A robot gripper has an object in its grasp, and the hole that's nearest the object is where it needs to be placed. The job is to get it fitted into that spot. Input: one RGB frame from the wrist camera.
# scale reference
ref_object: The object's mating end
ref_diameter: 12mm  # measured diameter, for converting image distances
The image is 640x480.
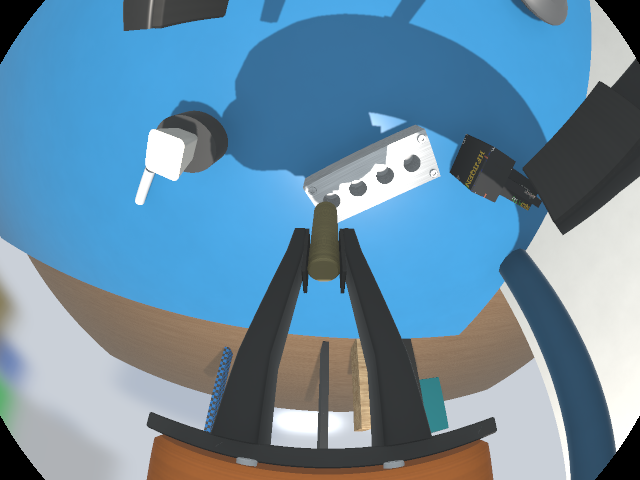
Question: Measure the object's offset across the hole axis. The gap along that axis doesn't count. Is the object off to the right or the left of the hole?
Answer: It's off to the left.

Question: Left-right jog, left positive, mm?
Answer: -4.5 mm

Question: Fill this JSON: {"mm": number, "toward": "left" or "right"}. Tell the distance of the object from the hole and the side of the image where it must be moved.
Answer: {"mm": 4.5, "toward": "right"}
